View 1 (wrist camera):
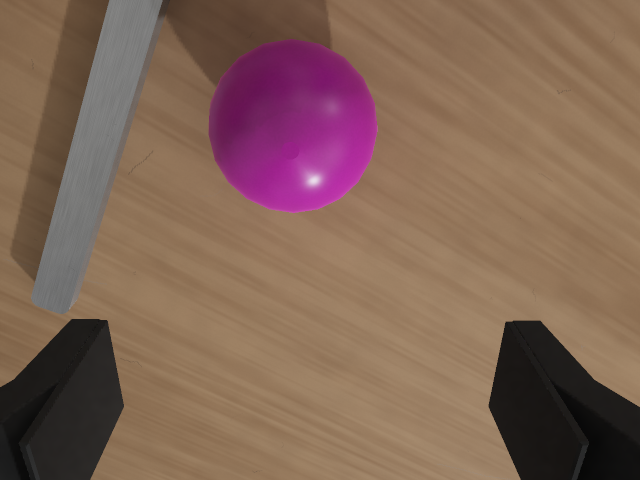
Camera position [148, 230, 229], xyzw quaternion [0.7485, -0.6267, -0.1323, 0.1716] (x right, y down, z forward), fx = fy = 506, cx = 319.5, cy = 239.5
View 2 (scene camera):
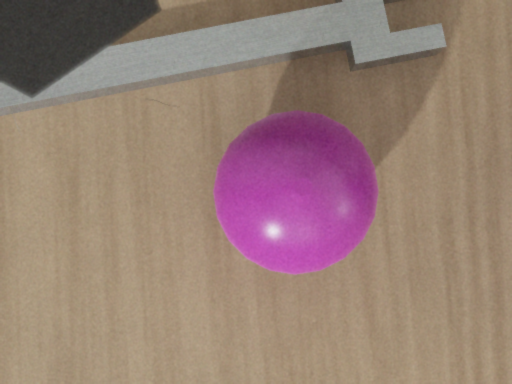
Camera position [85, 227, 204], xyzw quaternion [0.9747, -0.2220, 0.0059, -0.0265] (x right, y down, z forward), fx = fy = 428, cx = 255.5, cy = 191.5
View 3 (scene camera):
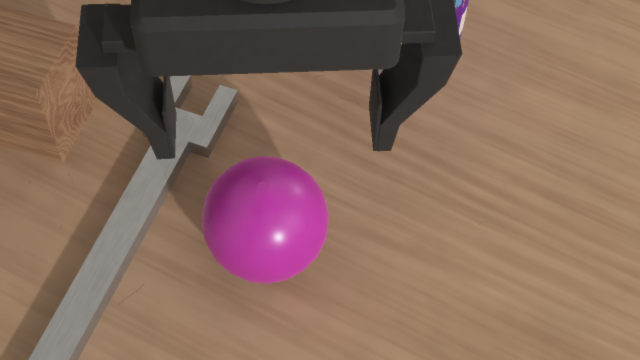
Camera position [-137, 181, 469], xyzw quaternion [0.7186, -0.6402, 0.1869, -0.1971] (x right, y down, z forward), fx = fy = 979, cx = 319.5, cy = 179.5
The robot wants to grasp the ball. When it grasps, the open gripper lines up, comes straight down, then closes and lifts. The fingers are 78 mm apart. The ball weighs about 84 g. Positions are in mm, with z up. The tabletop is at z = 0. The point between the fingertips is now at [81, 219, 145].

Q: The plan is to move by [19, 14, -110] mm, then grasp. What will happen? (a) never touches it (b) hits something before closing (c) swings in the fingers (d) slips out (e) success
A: e

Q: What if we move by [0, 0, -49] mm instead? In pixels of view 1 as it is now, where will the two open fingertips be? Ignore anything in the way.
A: [176, 255] and [441, 257]

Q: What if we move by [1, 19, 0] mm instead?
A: [22, 348] and [410, 349]

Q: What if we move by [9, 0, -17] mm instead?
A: [143, 286] and [484, 288]

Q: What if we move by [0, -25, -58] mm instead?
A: [262, 256] and [509, 257]

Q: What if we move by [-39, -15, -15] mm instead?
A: [190, 451] and [481, 450]

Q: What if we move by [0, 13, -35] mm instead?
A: [111, 273] and [406, 274]

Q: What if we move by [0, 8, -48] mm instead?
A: [146, 253] and [415, 254]

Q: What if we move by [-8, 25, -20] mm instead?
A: [39, 324] and [360, 325]
